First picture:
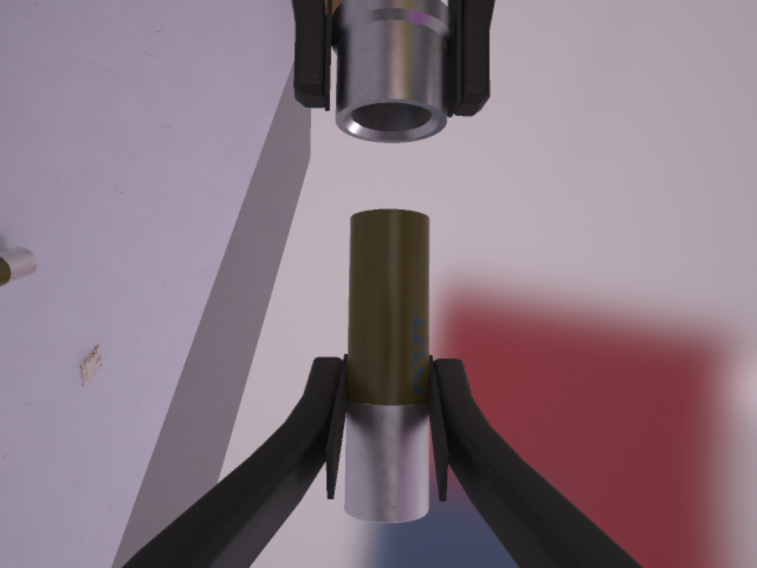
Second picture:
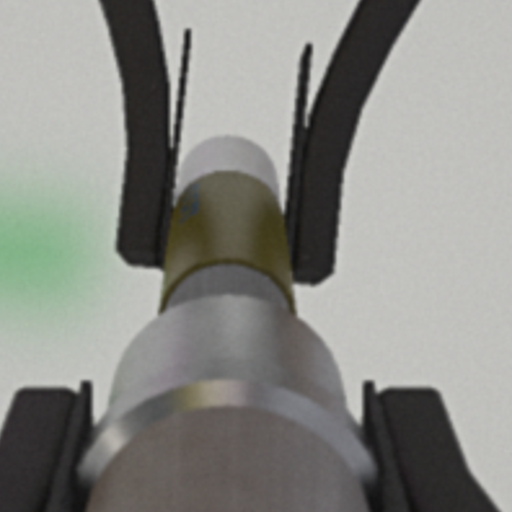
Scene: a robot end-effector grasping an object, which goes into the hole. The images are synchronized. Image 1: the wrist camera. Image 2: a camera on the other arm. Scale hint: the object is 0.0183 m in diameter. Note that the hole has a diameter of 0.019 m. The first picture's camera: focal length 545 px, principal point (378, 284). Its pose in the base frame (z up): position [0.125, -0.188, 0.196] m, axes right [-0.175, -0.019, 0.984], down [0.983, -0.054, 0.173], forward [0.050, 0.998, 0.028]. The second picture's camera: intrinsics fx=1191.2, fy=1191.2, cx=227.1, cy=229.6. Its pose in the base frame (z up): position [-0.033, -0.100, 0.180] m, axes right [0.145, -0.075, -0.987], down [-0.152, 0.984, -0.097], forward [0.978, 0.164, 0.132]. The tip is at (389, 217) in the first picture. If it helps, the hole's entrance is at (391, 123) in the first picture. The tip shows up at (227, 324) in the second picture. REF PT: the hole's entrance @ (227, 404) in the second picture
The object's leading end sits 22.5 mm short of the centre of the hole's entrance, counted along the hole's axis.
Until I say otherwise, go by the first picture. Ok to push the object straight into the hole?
Yes. It's lined up and straight, so push it straight in.
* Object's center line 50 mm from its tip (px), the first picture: (387, 439)
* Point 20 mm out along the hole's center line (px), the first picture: (390, 206)
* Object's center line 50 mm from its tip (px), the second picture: (227, 208)
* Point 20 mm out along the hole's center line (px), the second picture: (227, 332)
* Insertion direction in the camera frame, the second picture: [0.00, 0.32, -0.95]
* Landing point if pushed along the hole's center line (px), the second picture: (227, 404)
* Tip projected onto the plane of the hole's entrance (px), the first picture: (391, 123)

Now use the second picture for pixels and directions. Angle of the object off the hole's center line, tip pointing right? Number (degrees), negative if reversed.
0
